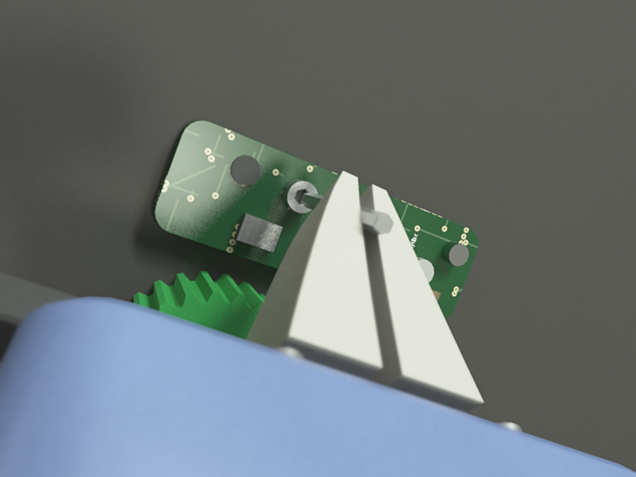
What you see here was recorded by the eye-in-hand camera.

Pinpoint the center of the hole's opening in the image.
(302, 197)
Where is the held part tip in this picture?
(308, 199)
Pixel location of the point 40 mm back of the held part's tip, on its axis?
(370, 220)
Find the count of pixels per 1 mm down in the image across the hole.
4.0
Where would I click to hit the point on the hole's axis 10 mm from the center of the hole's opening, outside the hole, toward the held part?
(314, 201)
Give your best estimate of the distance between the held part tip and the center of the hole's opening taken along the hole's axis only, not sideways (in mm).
6.9 mm
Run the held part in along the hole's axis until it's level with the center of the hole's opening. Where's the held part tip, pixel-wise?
(300, 197)
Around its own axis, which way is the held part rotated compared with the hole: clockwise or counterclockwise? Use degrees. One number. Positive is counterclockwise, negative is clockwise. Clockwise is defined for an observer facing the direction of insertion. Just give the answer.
-2
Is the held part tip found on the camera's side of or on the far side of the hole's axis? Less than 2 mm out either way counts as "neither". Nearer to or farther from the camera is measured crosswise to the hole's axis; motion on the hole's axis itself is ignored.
neither
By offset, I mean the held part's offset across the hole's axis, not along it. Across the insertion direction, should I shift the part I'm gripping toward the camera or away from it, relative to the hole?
I should shift it away from the camera.
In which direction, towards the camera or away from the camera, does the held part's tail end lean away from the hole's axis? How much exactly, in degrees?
Towards, 1°
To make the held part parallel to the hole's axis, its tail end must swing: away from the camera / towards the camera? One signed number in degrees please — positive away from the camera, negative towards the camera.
1
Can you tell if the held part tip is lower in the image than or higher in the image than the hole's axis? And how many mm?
Lower, 0.2 mm
